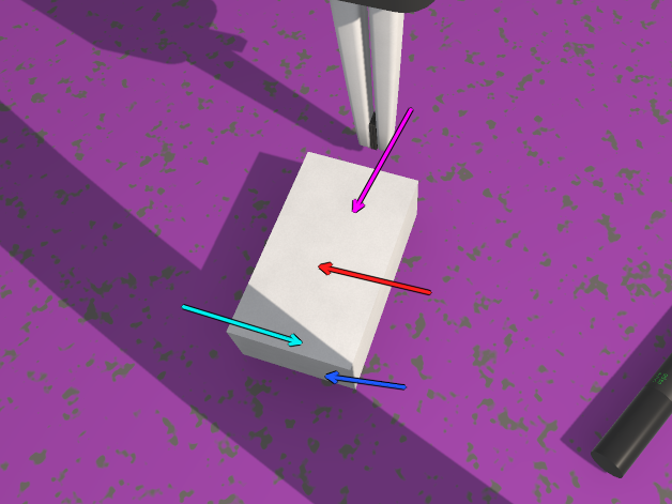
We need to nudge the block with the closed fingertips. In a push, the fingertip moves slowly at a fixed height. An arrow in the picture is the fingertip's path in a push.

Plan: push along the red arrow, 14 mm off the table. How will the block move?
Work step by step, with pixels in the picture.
The push goes from (429, 292) to (320, 266).
In the picture, it goes mostly left.
The center of mass is at (331, 267).
The push's line passes through the center of mass.
Pushing left, through the center of mass, slides it with almost no turn.
Answer: It slides along with almost no turn.
